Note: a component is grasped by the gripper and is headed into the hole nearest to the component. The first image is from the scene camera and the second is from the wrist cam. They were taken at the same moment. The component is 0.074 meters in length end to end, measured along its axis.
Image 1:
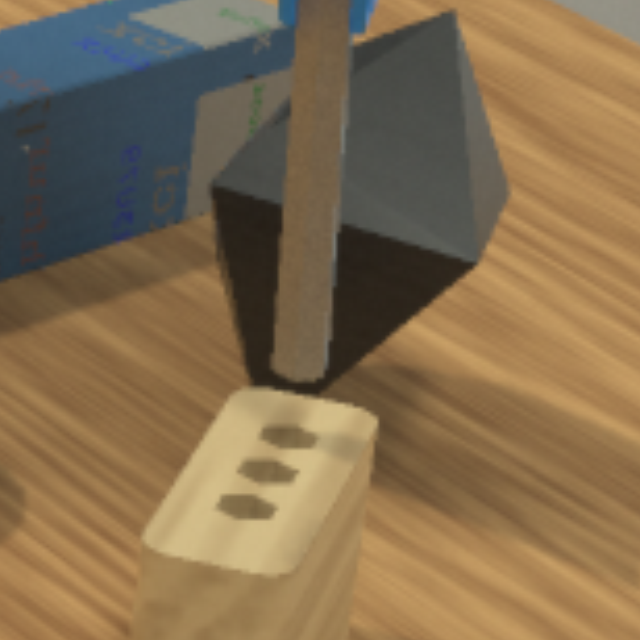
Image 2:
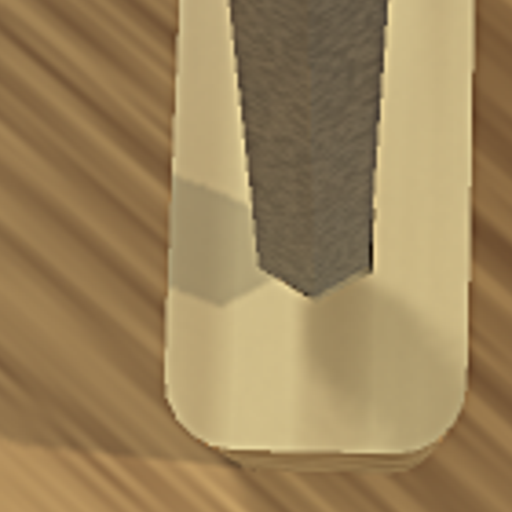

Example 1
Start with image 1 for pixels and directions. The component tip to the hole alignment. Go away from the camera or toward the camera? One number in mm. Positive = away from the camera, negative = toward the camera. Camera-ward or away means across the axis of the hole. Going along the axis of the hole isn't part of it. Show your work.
Lower end at [299, 369], hole at [288, 436]
Gap along the axis ≈ 9.3 mm
Pushed straight in, it lands at [291, 432]
Its miss has a component of 5.1 px away from the camera
Scale that way ≈ 3.03 px/mm
Offset = 5.1 / 3.03 = 1.7 mm
Answer: -1.7

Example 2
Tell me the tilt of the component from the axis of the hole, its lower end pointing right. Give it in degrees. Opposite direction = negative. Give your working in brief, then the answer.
Lower end at [299, 369]
50 mm back along its center line: [324, 39]
If it were straight, that would be at [346, 15]
The difference has a component of 18.6 px left
At about 7.91 px/mm, that's 18.6 / 7.91 = 2.4 mm
Its rear end leans asin(2.4 / 50) = 3° that way, so its lower end points right
Answer: 3

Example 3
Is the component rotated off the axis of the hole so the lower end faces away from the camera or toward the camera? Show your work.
If it were straight, the component would be seen about 67° from end-on
It's seen about 57° from end-on
Its rear end leans 67 - 57 = 10° toward the camera, so its lower end points away from the camera
Answer: Away

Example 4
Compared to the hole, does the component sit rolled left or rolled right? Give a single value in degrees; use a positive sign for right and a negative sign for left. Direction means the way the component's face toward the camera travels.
3
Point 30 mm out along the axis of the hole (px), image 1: [315, 229]
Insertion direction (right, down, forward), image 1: [-0.05, 0.92, 0.40]
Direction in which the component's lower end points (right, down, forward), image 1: [0.03, 0.85, 0.53]
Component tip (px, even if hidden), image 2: [313, 240]
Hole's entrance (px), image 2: [317, 239]
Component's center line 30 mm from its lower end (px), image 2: [309, 19]
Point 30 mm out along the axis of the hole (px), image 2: [301, 134]
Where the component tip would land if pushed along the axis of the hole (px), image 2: [317, 264]

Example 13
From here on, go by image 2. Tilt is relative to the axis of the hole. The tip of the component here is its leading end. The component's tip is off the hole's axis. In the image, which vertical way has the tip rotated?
Down

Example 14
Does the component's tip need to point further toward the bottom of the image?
No
